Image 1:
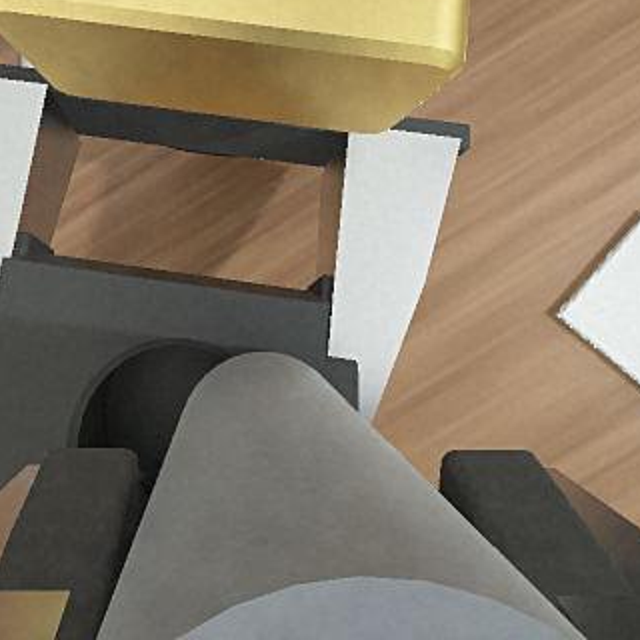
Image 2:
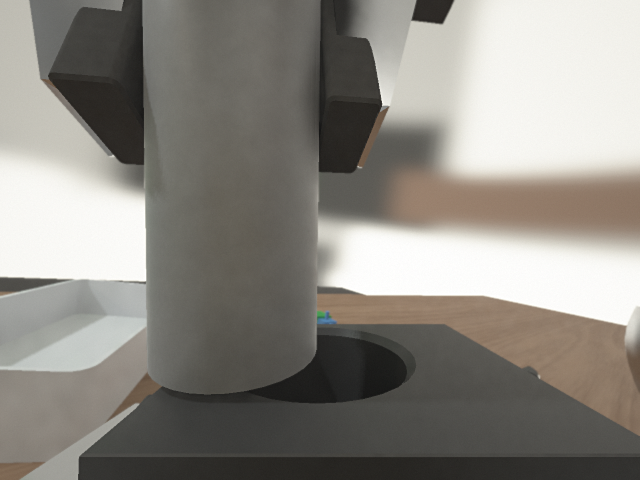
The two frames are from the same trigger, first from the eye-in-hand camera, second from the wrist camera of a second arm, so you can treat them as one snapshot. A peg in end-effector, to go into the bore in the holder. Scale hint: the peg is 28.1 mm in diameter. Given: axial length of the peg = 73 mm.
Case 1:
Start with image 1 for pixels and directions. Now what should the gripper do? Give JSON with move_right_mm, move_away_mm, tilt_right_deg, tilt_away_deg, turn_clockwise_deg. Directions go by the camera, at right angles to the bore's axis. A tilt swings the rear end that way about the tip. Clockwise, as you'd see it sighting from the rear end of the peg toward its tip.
{"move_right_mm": -14.6, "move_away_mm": 2.8, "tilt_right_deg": 0, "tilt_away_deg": 4, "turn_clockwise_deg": 0}
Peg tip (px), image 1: (264, 442)
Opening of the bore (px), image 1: (174, 450)
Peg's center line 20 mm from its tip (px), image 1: (273, 487)
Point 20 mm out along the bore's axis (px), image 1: (158, 508)
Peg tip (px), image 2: (238, 348)
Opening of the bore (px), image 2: (318, 352)
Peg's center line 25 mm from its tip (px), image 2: (238, 209)
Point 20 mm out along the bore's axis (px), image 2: (318, 250)
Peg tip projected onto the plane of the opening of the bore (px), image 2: (238, 360)
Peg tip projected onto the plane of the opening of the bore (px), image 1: (263, 437)
